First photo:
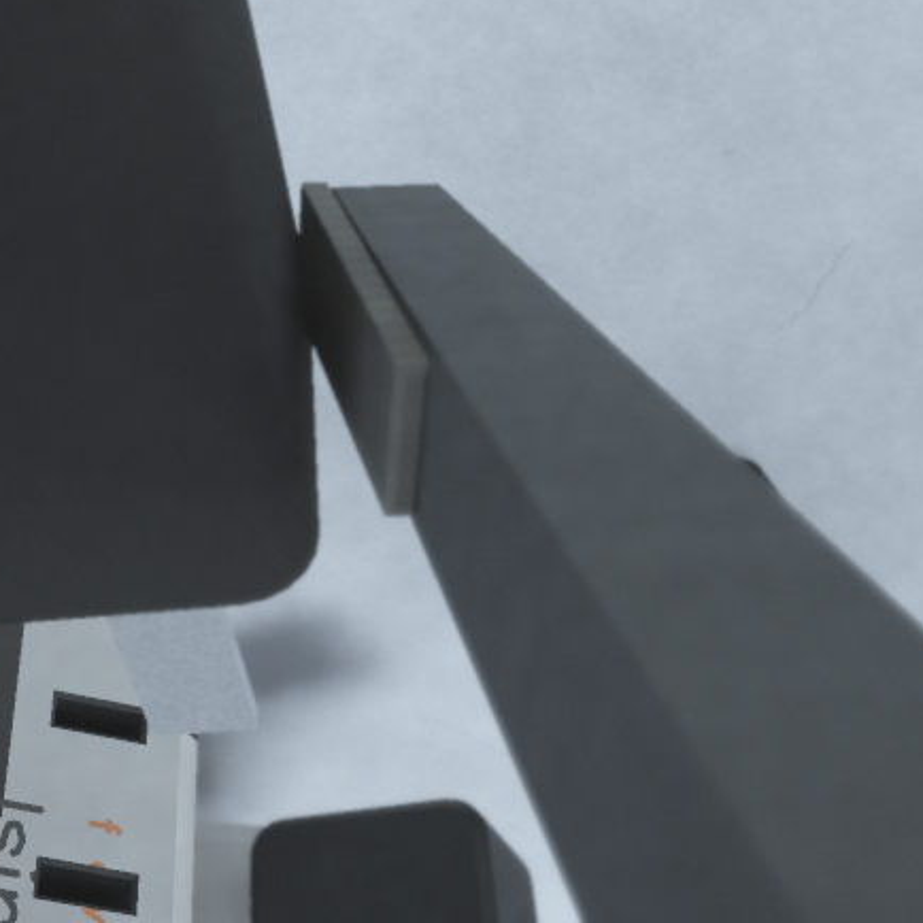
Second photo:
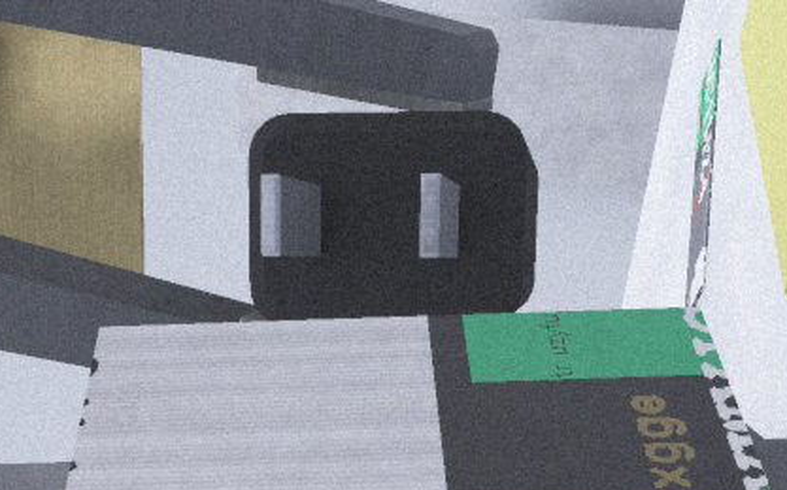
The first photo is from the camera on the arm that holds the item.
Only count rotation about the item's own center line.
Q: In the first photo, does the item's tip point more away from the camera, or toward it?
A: Away
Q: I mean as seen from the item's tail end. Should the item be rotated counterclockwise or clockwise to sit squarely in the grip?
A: Counterclockwise
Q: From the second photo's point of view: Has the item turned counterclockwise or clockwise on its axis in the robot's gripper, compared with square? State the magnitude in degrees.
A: Counterclockwise, 8.3°
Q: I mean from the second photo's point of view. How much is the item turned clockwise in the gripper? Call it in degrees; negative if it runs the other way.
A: -8.3
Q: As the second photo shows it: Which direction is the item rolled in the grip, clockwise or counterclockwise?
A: Counterclockwise
